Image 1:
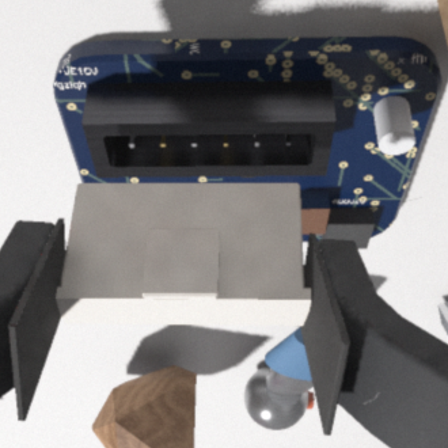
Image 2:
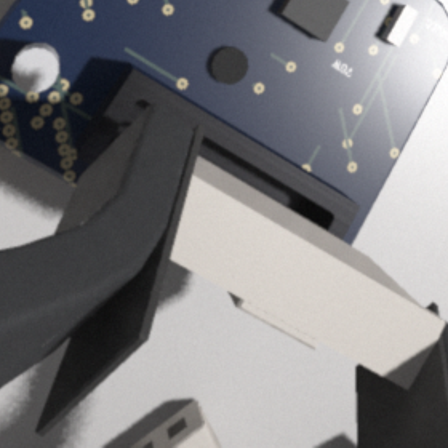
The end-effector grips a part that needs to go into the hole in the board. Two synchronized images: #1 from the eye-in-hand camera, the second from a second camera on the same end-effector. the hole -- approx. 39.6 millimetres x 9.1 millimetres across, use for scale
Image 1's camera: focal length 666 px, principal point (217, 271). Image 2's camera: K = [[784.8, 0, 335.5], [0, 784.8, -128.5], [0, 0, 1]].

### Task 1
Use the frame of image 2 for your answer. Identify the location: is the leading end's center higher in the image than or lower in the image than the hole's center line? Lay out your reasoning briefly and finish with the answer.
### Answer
Leading end at (255, 224), hole at (226, 183)
Gap along the axis ≈ 12.0 mm
Pushed straight in, it lands at (238, 202)
Its miss has a component of 20.1 px toward the bottom of the picture
Scale that way ≈ 6.38 px/mm
Offset = 20.1 / 6.38 = 3.2 mm
So: Lower
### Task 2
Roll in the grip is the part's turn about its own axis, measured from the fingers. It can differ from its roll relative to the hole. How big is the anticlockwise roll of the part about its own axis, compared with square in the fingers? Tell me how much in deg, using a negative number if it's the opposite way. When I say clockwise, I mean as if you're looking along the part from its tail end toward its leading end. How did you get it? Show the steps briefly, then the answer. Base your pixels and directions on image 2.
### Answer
Across its leading end, its midline runs from (239, 251) to (270, 198)
Square in the fingers, that would run from (237, 250) to (272, 199)
So it's rolled about 6° anticlockwise
So: +6
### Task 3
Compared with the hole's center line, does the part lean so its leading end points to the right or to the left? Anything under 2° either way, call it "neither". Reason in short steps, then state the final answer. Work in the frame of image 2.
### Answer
Leading end at (255, 224)
20 mm back along its center line: (293, 274)
If it were straight, that would be at (292, 274)
The difference has a component of 1.7 px to the right
At about 7.76 px/mm, that's 1.7 / 7.76 = 0.2 mm
Its tail end leans asin(0.2 / 20) = 1° that way, so its leading end points to the left
So: neither
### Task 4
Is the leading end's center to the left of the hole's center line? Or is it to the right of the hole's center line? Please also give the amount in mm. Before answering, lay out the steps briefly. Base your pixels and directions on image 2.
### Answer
Leading end at (255, 224), hole at (226, 183)
Gap along the axis ≈ 12.0 mm
Pushed straight in, it lands at (238, 202)
Its miss has a component of 12.7 px to the right
Scale that way ≈ 6.08 px/mm
Offset = 12.7 / 6.08 = 2.1 mm
So: Right, 2.1 mm
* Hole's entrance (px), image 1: (209, 151)
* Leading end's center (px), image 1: (188, 196)
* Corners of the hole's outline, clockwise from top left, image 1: (102, 135), (316, 133), (311, 165), (110, 167)
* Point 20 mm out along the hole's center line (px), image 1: (207, 238)
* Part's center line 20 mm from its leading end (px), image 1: (183, 294)
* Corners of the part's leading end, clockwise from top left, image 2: (161, 134), (371, 257), (344, 310), (127, 188)
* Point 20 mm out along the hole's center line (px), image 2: (254, 220)
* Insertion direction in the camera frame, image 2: [-0.33, 0.11, 0.94]
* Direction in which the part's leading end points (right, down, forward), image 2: [-0.34, 0.11, 0.94]
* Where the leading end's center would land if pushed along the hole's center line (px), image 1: (191, 145)
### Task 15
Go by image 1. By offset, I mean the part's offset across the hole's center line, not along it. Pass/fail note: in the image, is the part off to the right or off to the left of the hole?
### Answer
Off to the left
